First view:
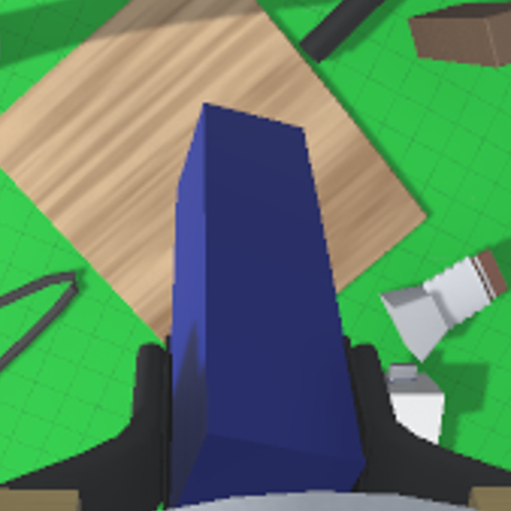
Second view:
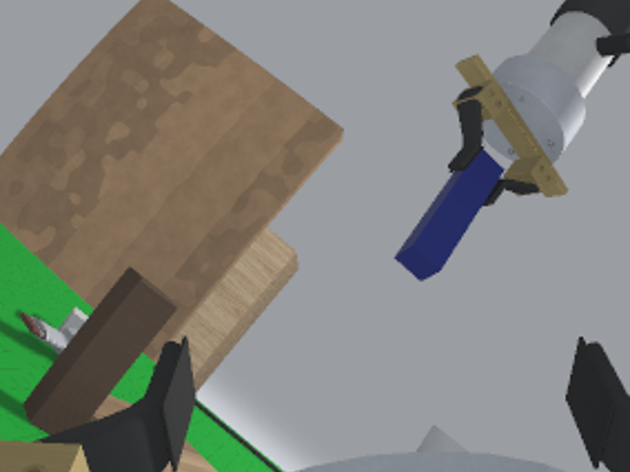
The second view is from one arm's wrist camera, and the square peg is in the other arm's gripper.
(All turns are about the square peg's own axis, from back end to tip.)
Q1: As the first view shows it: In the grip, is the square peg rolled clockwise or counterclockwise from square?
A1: clockwise
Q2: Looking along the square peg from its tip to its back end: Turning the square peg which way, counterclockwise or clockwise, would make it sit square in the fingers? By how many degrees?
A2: clockwise, 15°
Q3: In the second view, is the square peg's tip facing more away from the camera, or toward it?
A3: toward
